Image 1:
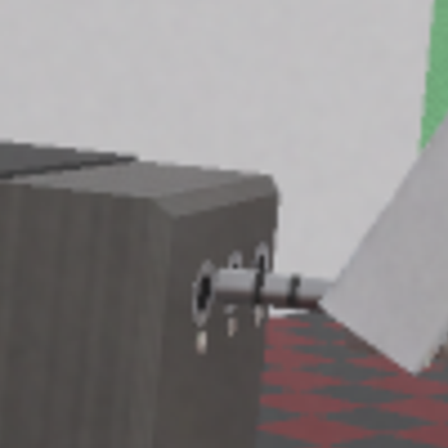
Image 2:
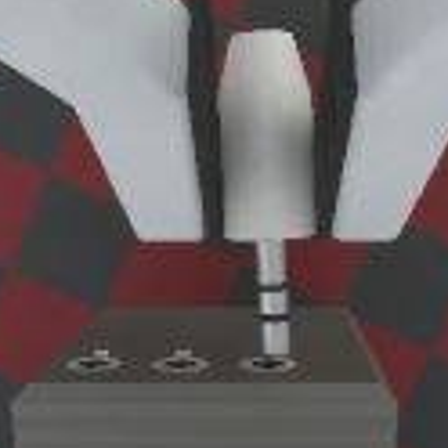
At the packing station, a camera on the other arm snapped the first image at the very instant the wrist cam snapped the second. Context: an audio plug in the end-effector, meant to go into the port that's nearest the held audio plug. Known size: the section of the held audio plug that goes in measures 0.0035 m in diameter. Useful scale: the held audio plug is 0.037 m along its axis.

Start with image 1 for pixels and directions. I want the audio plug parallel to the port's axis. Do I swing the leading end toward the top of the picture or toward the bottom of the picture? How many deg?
up, 1.1°
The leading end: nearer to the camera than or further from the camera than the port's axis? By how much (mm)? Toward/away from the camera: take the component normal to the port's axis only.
nearer, 1.0 mm
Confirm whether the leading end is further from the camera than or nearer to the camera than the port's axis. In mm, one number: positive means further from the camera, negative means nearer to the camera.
-1.0
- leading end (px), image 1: [215, 284]
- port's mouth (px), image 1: [203, 293]
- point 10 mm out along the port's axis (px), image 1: [301, 304]
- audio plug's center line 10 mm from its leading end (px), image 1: [314, 294]
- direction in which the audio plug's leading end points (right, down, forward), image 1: [-0.99, -0.09, 0.06]
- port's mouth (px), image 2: [268, 364]
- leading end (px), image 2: [275, 355]
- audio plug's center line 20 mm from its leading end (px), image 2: [268, 181]
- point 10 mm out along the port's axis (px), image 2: [268, 279]
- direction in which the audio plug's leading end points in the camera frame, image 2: [0.05, 0.98, 0.21]
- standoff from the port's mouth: 1.3 mm
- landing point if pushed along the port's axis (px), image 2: [275, 366]
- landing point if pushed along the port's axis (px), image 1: [202, 283]
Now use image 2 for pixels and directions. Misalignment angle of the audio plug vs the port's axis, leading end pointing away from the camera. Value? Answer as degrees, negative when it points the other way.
0.8
